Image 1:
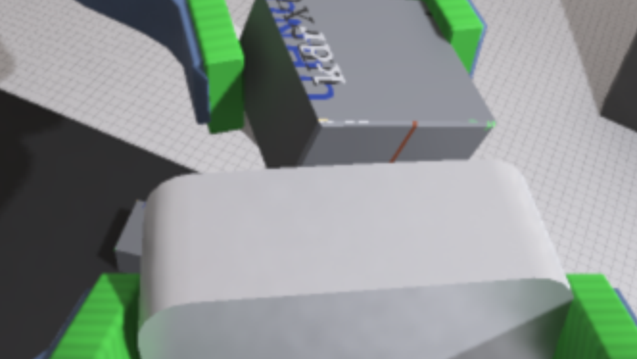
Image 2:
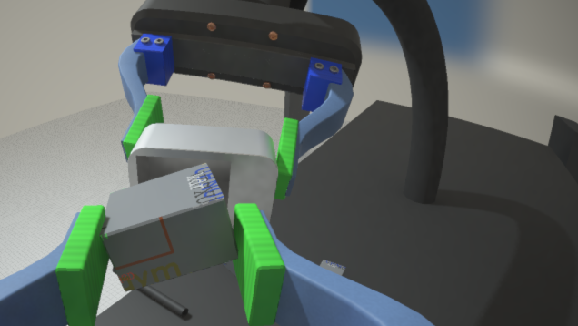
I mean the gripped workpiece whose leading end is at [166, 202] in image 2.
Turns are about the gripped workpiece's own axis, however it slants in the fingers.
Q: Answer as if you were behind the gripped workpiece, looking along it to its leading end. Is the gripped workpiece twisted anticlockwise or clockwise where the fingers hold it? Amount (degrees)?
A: anticlockwise, 17°
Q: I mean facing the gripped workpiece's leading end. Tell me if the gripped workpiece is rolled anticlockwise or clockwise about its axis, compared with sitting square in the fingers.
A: clockwise
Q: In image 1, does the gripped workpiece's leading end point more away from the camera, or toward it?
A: toward
